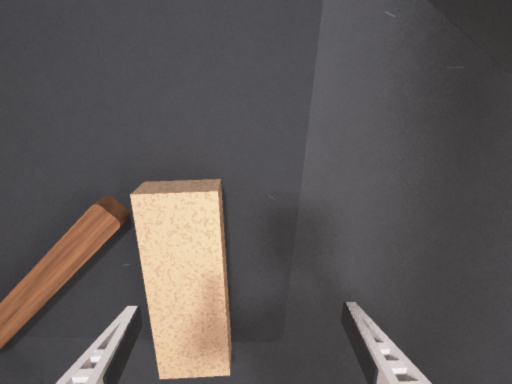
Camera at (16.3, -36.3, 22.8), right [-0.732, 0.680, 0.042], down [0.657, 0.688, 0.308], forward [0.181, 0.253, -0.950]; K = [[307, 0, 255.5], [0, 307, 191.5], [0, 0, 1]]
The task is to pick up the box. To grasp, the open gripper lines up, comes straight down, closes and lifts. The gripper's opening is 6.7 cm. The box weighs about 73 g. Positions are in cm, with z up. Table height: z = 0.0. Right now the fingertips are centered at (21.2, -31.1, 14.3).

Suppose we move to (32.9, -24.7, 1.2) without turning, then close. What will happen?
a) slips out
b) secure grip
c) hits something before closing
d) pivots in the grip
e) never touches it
b

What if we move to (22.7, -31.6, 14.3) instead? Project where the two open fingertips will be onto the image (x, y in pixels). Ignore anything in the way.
(101, 334) and (300, 329)

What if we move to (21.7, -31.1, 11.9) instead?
(151, 282) and (313, 280)
